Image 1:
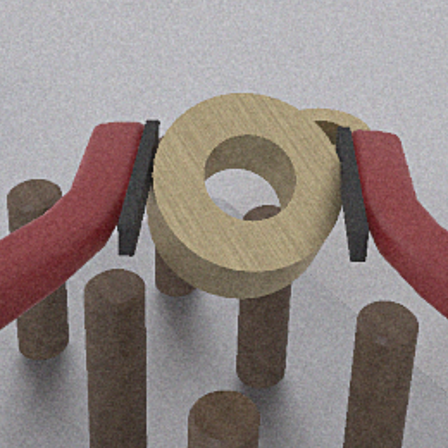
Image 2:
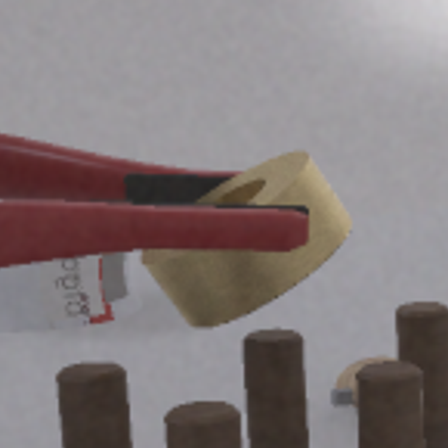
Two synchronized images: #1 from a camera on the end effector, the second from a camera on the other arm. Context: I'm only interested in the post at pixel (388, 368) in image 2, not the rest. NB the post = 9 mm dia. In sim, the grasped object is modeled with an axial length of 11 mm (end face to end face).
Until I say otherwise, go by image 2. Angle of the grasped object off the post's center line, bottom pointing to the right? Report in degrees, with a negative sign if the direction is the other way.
30

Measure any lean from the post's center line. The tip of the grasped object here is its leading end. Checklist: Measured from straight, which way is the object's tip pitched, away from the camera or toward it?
The tip is pitched 8° away from the camera.

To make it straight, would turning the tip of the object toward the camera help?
Yes

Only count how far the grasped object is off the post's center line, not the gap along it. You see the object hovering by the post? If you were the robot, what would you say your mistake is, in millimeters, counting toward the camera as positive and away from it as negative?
-5.9 mm

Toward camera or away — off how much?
5.9 mm away from the camera.

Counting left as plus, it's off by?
15.2 mm

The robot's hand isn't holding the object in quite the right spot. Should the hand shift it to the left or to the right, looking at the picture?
It should shift it to the right.

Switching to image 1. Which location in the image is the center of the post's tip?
(269, 218)

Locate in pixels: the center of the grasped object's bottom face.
(237, 208)

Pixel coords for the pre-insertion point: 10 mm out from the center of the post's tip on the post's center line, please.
(272, 167)

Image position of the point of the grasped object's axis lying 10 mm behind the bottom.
(249, 179)

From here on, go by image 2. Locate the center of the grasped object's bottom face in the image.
(271, 270)

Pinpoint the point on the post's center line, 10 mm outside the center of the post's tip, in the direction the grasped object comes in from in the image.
(386, 296)

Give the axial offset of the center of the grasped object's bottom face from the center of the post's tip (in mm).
13.0 mm

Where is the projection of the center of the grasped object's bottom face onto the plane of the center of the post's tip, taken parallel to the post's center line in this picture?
(276, 362)

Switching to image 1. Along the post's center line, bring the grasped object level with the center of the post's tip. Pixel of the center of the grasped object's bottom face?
(234, 280)

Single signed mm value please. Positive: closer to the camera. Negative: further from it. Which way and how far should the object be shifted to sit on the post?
-15.5
